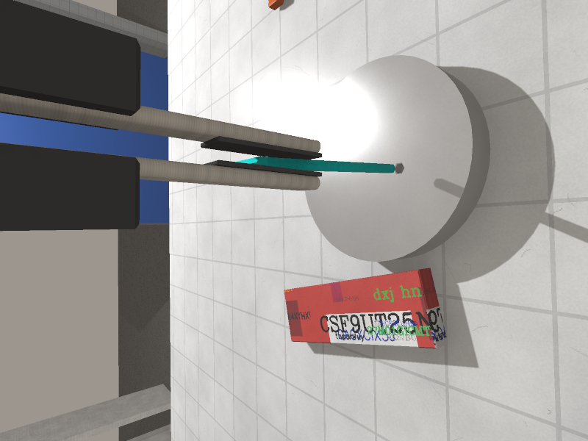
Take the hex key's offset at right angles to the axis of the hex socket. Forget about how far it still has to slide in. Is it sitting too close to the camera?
Yes

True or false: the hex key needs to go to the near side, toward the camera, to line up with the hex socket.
False

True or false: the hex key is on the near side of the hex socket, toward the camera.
True

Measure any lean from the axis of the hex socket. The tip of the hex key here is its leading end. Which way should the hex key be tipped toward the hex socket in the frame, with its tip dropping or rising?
dropping

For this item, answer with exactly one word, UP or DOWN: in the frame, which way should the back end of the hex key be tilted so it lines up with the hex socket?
UP
